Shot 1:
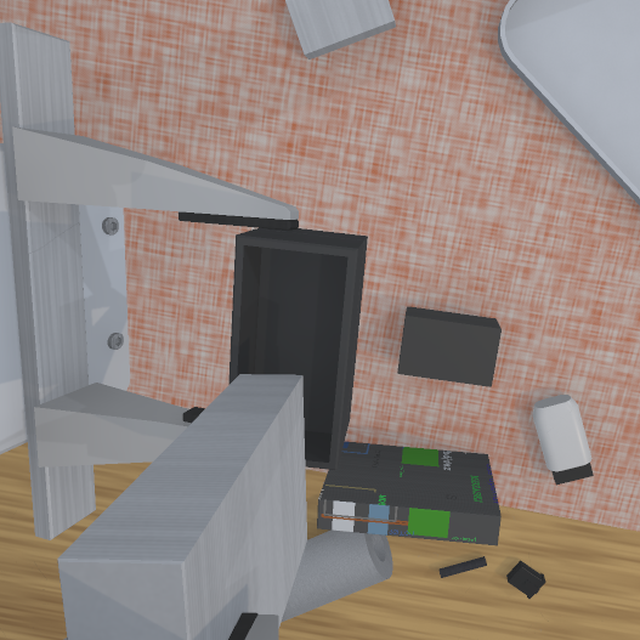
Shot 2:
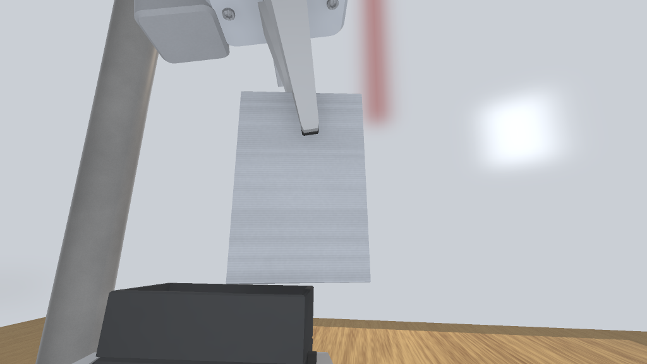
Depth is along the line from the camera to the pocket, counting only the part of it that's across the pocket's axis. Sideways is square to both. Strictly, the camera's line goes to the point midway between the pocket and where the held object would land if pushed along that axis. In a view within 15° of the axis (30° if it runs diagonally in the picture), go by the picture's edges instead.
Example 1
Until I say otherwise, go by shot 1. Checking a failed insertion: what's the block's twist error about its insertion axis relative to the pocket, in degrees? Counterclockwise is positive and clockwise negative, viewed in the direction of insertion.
6°
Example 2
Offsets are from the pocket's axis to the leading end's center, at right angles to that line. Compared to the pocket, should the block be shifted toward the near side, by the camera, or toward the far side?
Toward the near side, 18.4 mm.
